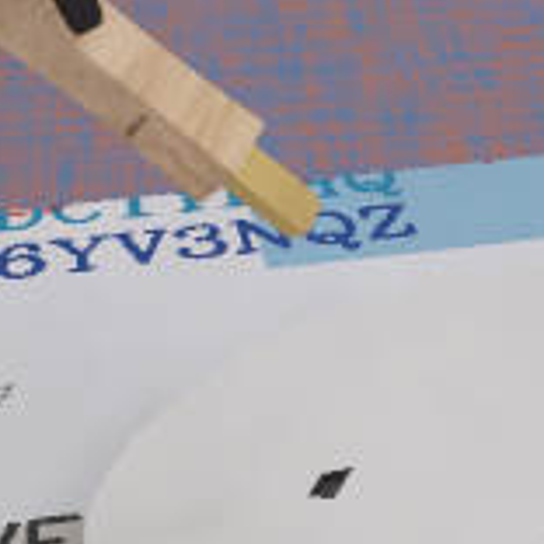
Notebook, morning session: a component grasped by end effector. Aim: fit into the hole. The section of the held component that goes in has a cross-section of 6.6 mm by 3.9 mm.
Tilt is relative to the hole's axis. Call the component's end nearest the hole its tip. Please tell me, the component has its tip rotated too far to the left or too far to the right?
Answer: Too far to the right.

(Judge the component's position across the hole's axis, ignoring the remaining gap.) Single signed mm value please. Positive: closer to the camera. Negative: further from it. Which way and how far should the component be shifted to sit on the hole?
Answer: 5

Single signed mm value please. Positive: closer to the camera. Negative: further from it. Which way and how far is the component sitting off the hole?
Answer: -5

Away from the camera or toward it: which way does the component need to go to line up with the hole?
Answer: toward

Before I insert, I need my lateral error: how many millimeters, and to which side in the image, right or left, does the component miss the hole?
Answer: 10 mm, right

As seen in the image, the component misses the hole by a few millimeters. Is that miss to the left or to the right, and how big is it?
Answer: To the right, 10 mm
